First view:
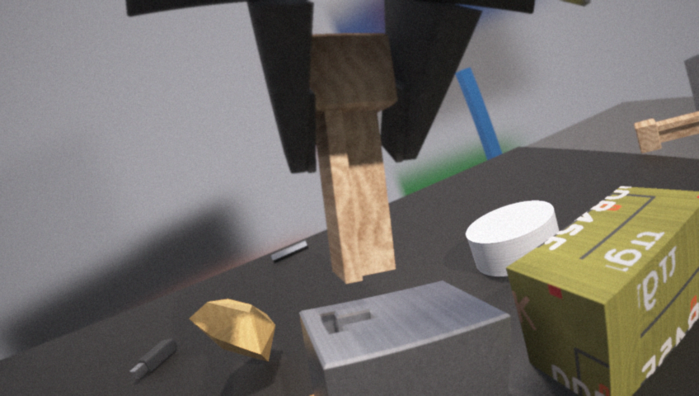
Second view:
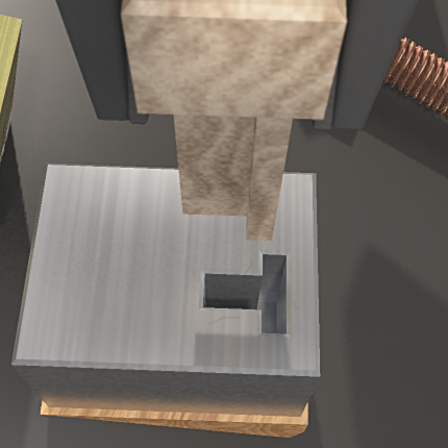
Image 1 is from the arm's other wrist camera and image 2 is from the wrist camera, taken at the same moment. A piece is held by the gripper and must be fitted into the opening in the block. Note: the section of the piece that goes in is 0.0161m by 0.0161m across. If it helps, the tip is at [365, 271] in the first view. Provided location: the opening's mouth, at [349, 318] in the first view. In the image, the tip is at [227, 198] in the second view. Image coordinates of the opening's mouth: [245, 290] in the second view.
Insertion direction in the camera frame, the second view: [-0.02, 0.47, 0.88]
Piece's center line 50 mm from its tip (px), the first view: [344, 98]
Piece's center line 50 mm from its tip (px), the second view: [233, 24]
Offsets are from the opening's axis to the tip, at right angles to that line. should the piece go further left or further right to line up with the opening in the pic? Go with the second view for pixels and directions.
further right
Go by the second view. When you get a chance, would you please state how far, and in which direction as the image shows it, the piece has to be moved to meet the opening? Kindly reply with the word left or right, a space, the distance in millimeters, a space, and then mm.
right 4.4 mm
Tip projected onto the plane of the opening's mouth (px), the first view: [371, 327]
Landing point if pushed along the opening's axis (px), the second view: [226, 238]
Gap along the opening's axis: 18.0 mm
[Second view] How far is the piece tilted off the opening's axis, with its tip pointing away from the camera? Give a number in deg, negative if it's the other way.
1.4
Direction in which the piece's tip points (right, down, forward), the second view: [-0.02, 0.44, 0.90]
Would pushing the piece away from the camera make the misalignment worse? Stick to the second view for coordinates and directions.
Yes
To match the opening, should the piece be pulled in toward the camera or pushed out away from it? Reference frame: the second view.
Pulled in
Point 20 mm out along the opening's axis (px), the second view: [249, 250]
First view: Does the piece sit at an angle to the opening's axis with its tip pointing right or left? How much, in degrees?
Right, 0.3°
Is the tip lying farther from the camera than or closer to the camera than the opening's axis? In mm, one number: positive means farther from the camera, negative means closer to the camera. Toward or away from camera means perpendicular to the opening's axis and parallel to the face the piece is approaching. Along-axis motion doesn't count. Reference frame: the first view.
-9.6
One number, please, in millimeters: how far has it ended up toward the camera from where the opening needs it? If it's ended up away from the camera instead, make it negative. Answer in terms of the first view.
+9.6 mm
